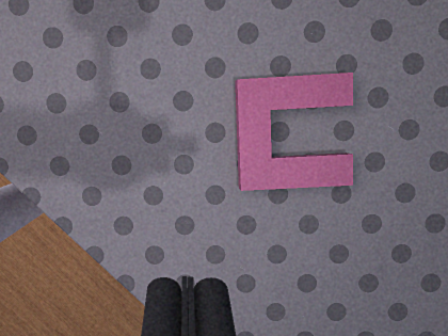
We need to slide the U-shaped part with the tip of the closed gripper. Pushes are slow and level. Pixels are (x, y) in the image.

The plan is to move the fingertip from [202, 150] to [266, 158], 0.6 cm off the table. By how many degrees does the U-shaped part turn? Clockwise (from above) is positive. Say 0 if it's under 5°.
-20
